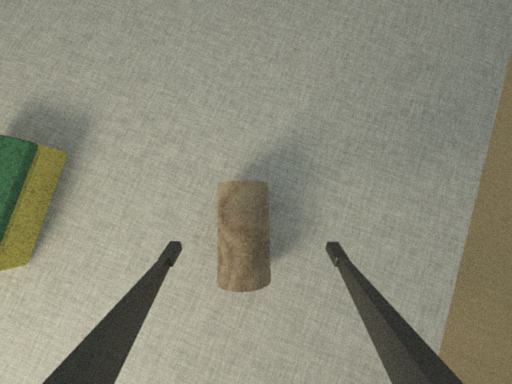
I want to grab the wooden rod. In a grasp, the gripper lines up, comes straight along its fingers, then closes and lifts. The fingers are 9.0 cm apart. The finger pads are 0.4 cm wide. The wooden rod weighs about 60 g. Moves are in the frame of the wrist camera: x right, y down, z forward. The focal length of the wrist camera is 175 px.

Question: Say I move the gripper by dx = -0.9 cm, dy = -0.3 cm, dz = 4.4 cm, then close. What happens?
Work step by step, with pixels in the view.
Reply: Open fingertips: (192, 226) and (294, 226)
Their height above the table: 0.7 cm
Way in: clear.
The fingers overlap it by 4.1 cm from their tips.
Width at the pads: 4.0 cm
Once gripped, the pads press on it about 5° from head-on.
Weight: about 60 g
Center of mass: (243, 230)
The pads can hold that.
Answer: It's held firmly, and lifts cleanly.

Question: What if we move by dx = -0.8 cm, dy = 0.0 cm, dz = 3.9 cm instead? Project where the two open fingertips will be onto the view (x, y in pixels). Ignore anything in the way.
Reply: (191, 231) and (297, 231)
